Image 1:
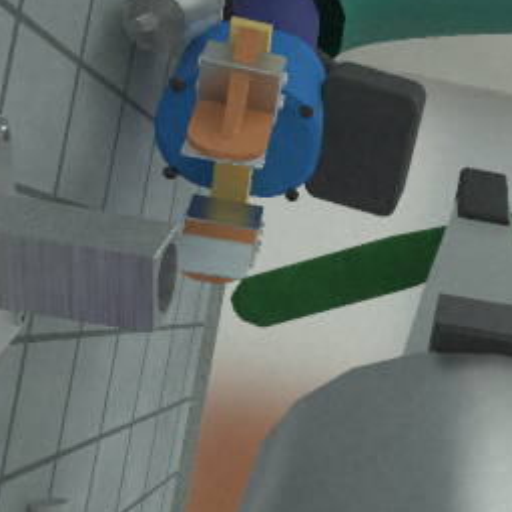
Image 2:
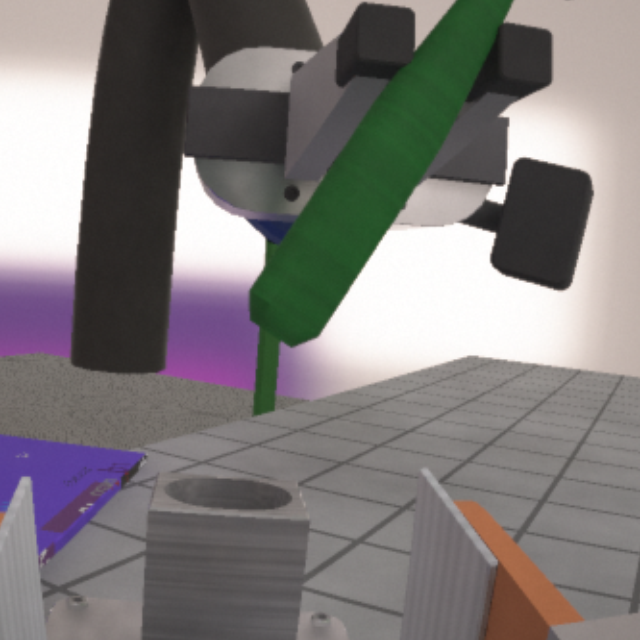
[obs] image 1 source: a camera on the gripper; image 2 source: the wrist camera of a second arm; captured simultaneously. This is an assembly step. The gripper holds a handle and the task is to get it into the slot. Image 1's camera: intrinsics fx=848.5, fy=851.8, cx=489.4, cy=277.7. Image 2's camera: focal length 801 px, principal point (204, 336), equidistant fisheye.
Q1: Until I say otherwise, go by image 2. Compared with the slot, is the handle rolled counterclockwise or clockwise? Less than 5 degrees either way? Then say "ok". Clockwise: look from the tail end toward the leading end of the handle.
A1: counterclockwise
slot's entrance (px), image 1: (167, 277)
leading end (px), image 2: (270, 334)
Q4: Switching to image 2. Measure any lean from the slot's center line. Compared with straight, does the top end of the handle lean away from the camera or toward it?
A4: away
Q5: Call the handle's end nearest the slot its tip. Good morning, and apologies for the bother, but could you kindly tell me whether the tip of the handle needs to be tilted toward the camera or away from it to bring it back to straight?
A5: Away
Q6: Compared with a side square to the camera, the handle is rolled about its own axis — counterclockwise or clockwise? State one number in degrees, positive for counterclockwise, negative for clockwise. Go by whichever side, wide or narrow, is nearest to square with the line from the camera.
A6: +25.7
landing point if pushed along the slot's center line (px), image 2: (259, 467)
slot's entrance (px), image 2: (228, 493)
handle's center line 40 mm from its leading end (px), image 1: (389, 265)
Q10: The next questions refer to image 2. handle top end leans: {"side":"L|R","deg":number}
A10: {"side":"R","deg":29.3}
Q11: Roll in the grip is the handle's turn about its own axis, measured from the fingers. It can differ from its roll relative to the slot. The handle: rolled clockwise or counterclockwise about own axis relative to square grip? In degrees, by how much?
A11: counterclockwise, 20.7 degrees
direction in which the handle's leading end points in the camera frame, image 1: [-0.95, 0.25, 0.19]
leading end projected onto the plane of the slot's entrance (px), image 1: (146, 291)
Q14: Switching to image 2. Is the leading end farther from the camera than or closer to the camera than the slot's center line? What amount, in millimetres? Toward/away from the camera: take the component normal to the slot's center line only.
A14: farther, 16 mm
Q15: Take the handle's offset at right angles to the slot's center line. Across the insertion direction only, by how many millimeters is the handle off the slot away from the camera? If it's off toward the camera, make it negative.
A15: +16 mm
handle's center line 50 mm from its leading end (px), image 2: (428, 93)
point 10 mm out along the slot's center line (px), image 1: (205, 284)
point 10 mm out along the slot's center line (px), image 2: (233, 428)
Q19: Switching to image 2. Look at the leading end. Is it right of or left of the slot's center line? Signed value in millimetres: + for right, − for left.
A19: +5
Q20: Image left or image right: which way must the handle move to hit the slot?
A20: Image left
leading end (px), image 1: (240, 306)
